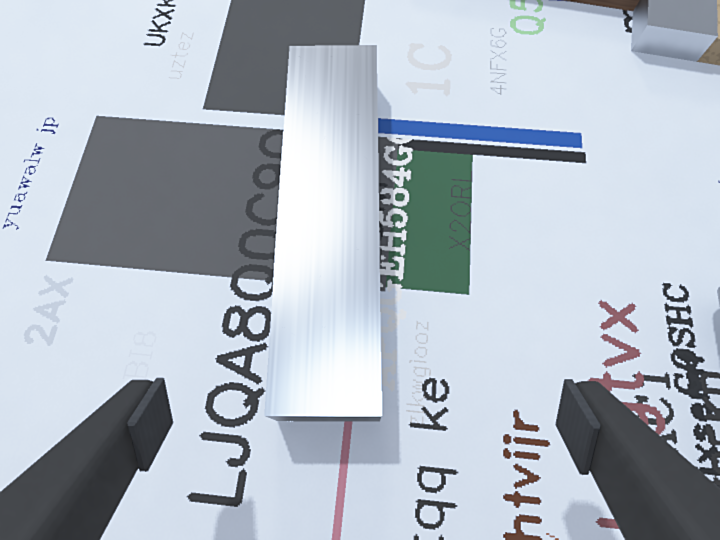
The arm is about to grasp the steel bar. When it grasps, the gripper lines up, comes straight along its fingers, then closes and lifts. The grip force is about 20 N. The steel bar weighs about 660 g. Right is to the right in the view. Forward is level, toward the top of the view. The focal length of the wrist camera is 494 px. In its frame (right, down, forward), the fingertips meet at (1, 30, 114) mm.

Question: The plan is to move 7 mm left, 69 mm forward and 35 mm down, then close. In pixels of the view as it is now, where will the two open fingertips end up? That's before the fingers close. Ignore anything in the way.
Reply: (215, 207) and (474, 207)

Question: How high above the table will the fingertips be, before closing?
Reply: 7 mm

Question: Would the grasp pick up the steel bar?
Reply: Yes

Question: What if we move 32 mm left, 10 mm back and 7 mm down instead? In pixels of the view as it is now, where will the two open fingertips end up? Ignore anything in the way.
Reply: (42, 446) and (417, 448)
